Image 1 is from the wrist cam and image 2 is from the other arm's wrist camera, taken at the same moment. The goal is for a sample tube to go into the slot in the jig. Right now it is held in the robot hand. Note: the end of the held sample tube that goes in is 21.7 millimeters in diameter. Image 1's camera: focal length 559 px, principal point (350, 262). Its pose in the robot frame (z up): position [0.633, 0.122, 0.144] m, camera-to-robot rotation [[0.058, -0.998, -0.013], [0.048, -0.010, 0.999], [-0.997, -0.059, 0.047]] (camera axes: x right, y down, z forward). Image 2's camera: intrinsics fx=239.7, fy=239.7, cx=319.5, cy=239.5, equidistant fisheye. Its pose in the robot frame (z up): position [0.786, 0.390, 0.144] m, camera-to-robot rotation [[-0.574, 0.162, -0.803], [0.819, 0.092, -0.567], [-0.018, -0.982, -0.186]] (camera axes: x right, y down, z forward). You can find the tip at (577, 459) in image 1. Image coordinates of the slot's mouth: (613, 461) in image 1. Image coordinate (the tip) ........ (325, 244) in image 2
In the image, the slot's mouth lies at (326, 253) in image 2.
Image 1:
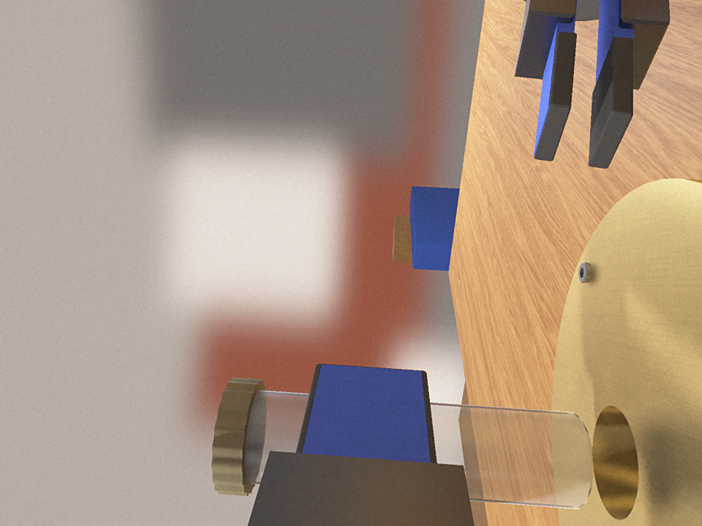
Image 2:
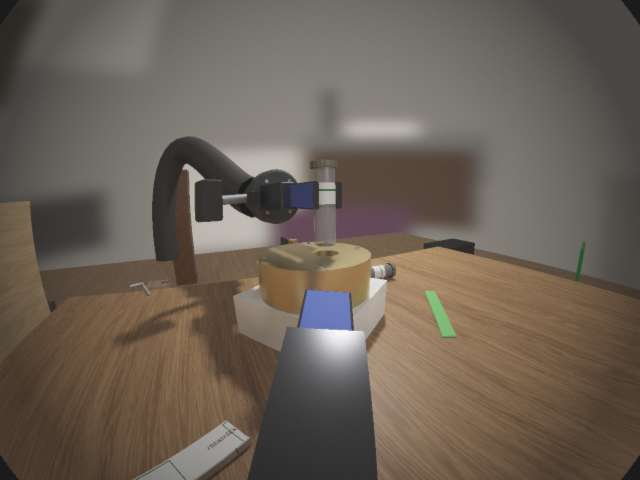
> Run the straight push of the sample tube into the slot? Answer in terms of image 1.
Yes. It's lined up and straight, so guide it straight in.
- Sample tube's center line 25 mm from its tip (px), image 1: (471, 451)
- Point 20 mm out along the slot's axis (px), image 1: (528, 454)
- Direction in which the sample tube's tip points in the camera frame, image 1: [1.00, 0.06, -0.05]
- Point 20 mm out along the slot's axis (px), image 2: (326, 233)
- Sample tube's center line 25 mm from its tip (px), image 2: (324, 220)
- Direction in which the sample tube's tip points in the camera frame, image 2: [0.02, 0.98, 0.19]
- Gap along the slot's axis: 8.8 mm
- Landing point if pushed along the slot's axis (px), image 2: (325, 253)
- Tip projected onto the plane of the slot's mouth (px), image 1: (615, 462)
